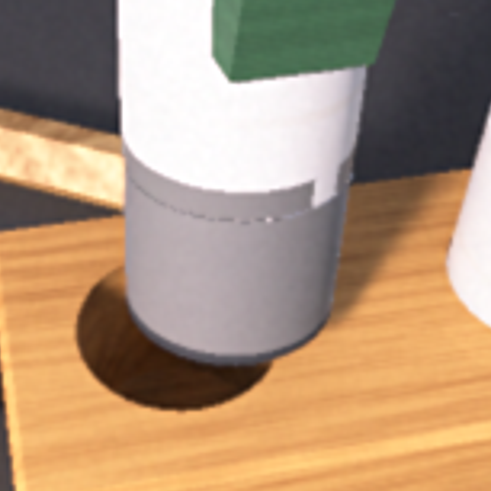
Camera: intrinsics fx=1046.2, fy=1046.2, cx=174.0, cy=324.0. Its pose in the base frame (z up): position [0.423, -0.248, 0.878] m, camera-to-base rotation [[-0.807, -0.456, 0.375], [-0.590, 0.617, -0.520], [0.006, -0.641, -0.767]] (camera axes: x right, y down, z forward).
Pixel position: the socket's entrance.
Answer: [178, 326]
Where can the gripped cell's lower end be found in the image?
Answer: [229, 296]
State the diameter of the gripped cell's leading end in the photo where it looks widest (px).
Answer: 205 px
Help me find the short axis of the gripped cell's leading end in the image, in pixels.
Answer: 131 px
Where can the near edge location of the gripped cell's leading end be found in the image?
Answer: [228, 367]
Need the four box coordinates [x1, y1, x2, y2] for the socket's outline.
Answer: [75, 252, 281, 411]
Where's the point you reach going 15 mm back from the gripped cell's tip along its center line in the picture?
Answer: [234, 198]
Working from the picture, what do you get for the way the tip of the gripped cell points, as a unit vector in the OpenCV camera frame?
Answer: [-0.01, 0.75, 0.66]
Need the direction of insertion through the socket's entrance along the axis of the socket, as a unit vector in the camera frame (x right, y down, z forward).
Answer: [-0.01, 0.64, 0.77]
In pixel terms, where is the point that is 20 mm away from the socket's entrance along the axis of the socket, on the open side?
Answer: [180, 214]
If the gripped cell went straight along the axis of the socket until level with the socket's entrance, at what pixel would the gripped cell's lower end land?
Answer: [227, 314]
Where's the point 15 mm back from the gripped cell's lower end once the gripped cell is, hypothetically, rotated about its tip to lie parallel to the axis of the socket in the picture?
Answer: [235, 210]
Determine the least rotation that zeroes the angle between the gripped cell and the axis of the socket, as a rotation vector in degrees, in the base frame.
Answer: [-7, -5, 0]
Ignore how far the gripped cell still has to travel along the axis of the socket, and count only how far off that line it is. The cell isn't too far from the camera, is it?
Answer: Yes, it is.
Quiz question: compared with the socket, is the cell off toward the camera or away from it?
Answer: Away from it
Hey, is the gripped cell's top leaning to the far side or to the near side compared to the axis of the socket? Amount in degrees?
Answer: Far side, 9 deg
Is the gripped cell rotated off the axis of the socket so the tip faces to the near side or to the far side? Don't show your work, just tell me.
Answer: Near side
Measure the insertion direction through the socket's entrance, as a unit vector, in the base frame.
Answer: [0.00, 0.00, -1.00]
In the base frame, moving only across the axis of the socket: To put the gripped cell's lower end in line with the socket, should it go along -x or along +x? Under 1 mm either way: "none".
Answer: +x
